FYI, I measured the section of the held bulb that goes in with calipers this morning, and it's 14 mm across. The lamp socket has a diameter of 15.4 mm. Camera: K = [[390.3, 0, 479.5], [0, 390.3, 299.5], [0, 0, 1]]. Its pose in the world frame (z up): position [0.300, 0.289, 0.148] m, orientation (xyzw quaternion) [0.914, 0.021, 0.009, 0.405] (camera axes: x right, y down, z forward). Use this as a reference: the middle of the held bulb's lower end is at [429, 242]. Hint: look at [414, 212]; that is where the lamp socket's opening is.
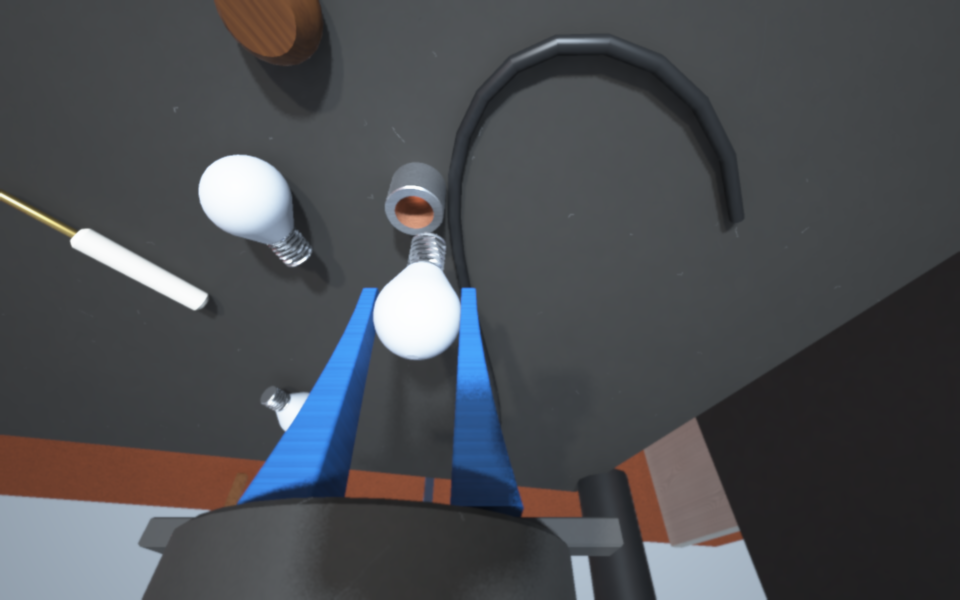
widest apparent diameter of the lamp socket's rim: 40 px
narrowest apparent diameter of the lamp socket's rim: 31 px
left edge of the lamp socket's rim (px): [394, 208]
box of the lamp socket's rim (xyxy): [394, 196, 433, 228]
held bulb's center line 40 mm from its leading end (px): [415, 336]
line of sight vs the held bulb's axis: 55 degrees
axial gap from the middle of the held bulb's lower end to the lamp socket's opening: 0.90 cm
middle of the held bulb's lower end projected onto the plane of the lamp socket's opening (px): [431, 228]
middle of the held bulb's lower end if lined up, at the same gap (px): [411, 226]
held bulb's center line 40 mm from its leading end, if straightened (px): [418, 320]
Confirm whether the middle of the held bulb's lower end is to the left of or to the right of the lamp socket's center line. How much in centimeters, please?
right, 0.76 cm
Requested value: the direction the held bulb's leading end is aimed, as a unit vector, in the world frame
[0.05, 0.26, -0.96]
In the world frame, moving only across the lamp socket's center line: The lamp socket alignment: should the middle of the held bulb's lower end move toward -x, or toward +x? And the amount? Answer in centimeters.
-x, 0.63 cm
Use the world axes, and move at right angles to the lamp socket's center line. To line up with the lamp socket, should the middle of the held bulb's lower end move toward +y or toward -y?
+y
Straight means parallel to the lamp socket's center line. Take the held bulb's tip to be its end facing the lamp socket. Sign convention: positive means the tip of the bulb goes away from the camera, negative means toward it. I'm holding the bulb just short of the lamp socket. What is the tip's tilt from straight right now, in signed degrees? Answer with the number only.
-15
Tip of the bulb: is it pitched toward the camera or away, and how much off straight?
Toward, 15°
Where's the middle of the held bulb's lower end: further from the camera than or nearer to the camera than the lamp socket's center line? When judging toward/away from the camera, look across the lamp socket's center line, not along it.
further
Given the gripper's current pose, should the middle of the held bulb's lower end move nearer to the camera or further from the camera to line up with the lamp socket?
nearer
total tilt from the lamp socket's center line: 15 degrees
